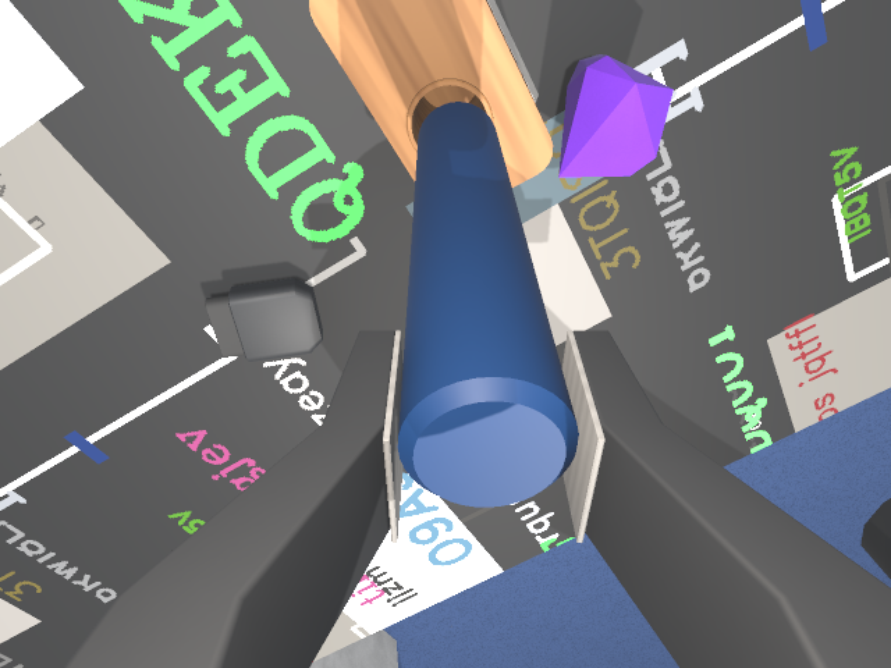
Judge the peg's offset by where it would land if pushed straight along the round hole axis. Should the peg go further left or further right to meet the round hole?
left
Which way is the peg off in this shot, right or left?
It's off to the right.
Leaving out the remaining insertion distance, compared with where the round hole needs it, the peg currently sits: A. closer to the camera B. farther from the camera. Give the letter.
B
